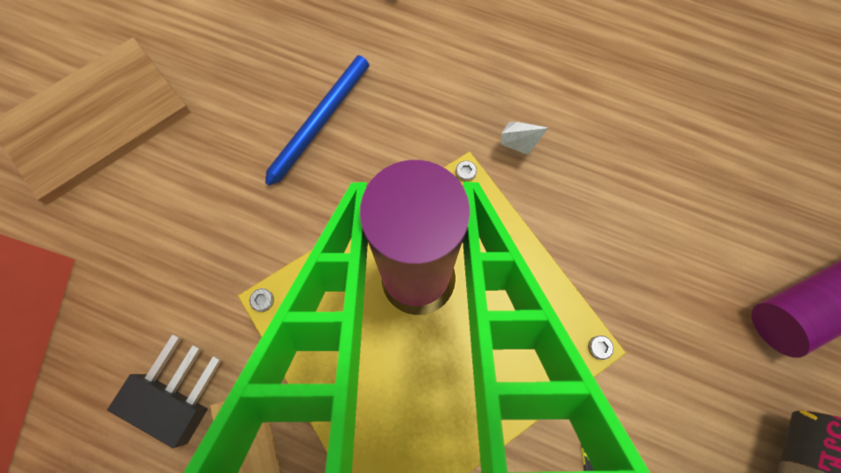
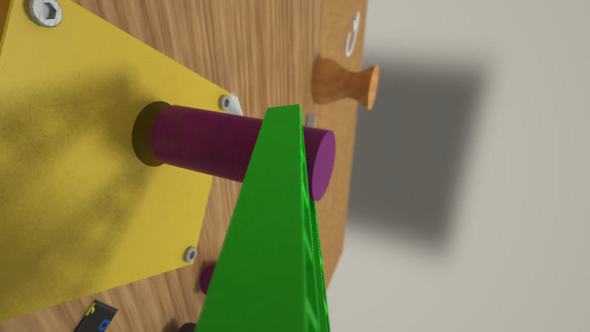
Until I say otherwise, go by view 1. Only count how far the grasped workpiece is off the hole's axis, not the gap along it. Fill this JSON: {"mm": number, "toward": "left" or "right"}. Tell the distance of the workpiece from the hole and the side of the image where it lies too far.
{"mm": 1, "toward": "left"}
